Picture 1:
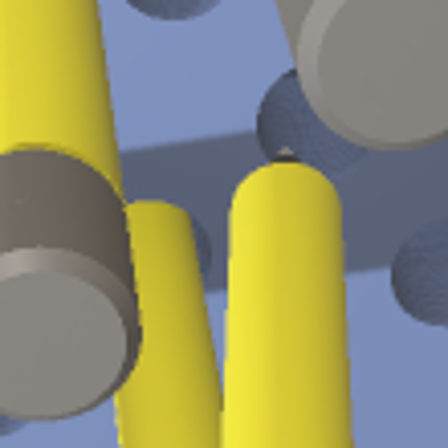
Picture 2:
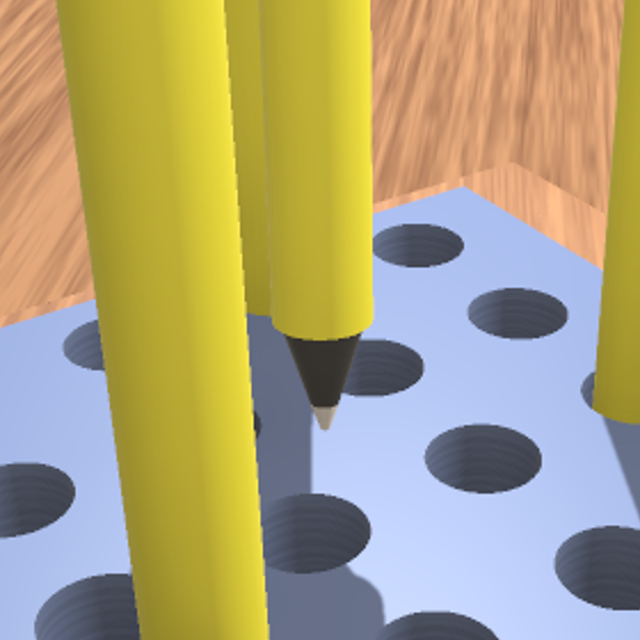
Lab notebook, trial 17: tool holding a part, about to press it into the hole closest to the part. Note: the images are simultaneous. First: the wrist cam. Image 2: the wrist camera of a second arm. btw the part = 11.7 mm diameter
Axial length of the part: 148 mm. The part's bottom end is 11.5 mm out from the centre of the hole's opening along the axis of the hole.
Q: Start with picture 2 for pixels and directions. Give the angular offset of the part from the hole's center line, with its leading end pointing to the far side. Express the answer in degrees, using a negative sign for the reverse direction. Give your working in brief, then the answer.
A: If it were straight, the part would be seen about 55° from end-on
It's seen about 62° from end-on
Its rear end leans 62 - 55 = 7° to the far side, so its leading end points to the near side
Answer: -7

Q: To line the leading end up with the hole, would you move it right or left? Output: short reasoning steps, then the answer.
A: Leading end at (325, 428), hole at (307, 532)
Gap along the axis ≈ 11.5 mm
Pushed straight in, it lands at (328, 504)
Its miss has a component of 21.6 px right
Scale that way ≈ 8.21 px/mm
Offset = 21.6 / 8.21 = 2.6 mm
Answer: left

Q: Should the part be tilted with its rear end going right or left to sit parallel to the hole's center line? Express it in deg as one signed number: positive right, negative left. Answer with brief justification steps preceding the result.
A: Leading end at (325, 428)
30 mm back along its center line: (319, 189)
If it were straight, that would be at (316, 202)
The difference has a component of 3.9 px right
At about 9.13 px/mm, that's 3.9 / 9.13 = 0.4 mm
Its rear end leans asin(0.4 / 30) = 1° that way, so its leading end points left
Answer: -1

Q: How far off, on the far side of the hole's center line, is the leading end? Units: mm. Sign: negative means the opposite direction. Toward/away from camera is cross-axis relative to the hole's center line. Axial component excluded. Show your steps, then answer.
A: Picture 2: leading end at (325, 428), hole at (307, 532)
Picture 1: leading end at (286, 153), hole at (321, 122)
Let g be the gap along the axis, d the offset away from picture 2's camera, and s the offset to the right in picture 2
s ≈ 2.6 mm
In picture 2 it looks 12.2 mm out along the axis: 0.78 g + 0.63 d - 0.01 s = 12.2
In picture 1 it looks -4.8 mm across the axis (right is positive): -0.99 d + 0.15 s = -4.8
Solving: g = 11.4 mm, d = 5.2 mm
Answer: 5.2

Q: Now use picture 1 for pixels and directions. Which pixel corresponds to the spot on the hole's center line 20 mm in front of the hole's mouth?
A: (346, 200)

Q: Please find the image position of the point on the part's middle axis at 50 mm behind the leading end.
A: (287, 393)

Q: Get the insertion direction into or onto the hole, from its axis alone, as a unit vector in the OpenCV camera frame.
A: [-0.12, -0.59, 0.79]

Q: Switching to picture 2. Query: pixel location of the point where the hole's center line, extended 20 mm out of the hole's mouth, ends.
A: (301, 394)

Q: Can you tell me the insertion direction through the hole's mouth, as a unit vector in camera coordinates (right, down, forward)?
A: [-0.01, 0.84, 0.54]

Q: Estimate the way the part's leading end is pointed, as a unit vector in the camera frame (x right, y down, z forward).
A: [-0.02, 0.90, 0.43]

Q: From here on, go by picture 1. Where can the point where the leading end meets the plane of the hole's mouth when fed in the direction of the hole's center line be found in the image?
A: (273, 110)
